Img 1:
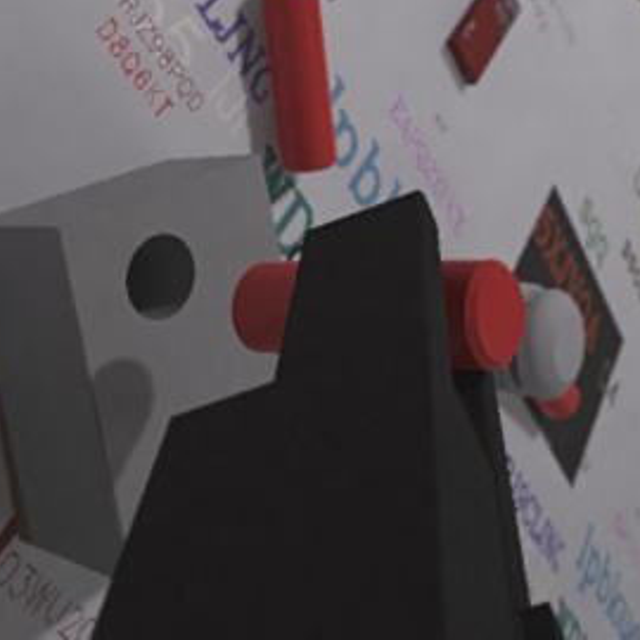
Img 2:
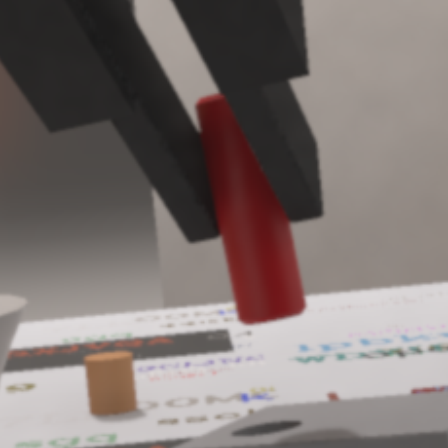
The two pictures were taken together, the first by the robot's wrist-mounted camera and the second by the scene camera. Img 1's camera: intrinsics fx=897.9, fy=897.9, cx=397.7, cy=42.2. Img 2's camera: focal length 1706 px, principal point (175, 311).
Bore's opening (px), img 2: (266, 428)
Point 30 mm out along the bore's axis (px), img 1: (265, 283)
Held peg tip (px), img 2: (273, 319)
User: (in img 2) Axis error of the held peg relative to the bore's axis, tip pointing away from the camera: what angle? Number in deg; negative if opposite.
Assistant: -1
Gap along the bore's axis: 25.0 mm
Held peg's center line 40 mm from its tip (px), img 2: (239, 149)
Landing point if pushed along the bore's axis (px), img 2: (291, 425)
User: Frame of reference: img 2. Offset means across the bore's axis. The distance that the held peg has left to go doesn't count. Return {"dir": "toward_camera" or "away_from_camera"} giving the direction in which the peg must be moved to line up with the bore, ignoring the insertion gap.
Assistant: {"dir": "away_from_camera"}
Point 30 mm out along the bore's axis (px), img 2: (245, 301)
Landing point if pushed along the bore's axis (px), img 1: (175, 298)
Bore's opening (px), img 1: (161, 276)
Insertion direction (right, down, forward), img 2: [0.17, 0.98, 0.08]
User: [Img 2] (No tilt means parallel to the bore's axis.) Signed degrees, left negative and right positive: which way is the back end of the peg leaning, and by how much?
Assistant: -2°
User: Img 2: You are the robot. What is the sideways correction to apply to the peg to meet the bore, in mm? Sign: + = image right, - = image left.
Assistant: -5.7 mm
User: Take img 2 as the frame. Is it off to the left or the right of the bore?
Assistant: right
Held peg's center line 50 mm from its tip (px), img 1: (484, 313)
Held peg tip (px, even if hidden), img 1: (260, 306)
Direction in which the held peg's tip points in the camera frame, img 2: [0.20, 0.98, 0.06]
